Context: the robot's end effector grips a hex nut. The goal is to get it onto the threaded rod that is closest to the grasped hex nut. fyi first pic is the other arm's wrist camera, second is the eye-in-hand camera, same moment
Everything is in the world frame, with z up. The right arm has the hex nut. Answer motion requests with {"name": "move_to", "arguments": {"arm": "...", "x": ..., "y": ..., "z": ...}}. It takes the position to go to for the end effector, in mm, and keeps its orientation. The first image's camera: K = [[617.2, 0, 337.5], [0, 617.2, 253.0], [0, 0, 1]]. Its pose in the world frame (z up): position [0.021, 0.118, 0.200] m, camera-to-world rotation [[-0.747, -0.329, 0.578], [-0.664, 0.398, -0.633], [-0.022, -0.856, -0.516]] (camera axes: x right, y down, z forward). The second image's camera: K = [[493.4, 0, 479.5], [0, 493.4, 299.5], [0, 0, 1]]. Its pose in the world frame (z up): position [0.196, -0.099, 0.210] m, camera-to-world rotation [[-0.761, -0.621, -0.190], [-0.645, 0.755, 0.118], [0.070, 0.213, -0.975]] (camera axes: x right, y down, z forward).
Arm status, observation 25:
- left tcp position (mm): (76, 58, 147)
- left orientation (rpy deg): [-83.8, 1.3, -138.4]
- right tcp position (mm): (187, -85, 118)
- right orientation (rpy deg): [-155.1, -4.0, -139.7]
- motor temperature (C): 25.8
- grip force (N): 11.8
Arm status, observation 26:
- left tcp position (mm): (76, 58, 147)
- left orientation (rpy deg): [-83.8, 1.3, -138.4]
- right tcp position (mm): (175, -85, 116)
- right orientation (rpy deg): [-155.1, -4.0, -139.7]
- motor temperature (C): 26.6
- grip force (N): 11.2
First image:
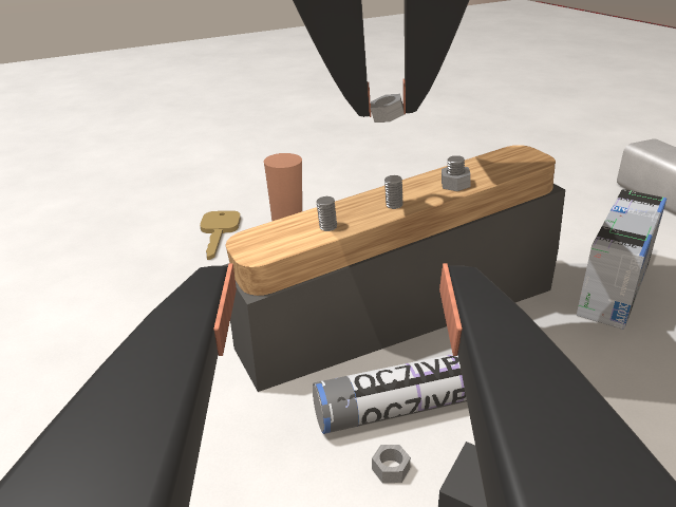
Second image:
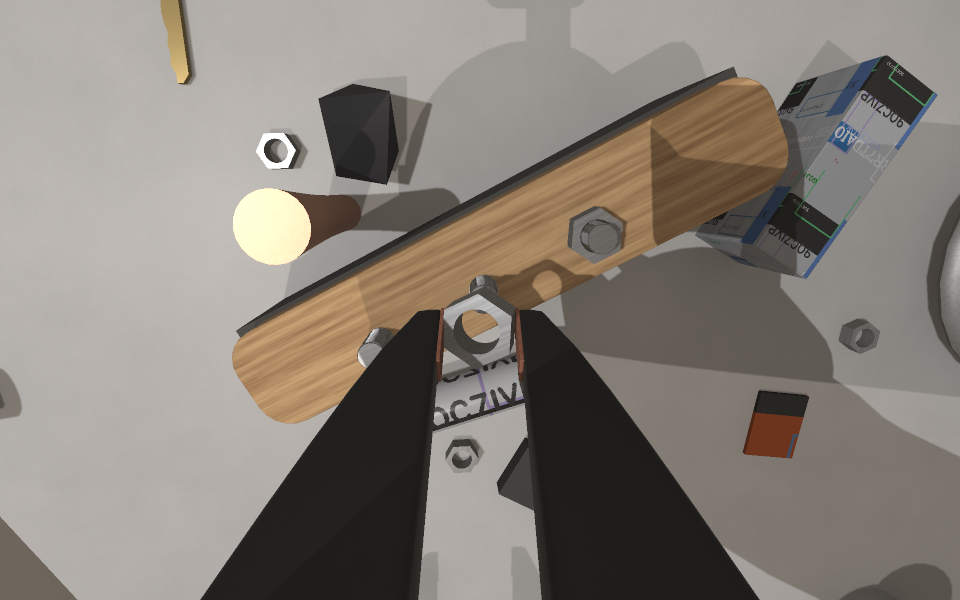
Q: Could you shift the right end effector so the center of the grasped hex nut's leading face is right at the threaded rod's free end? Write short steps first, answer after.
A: Now at (175, -85, 116)
Move by (-3, 0, -28)
x: 175 - 3 = 172
y: -85 + 0 = -85
z: 116 - 28 = 88
=> {"name": "move_to", "arguments": {"arm": "right", "x": 172, "y": -85, "z": 88}}
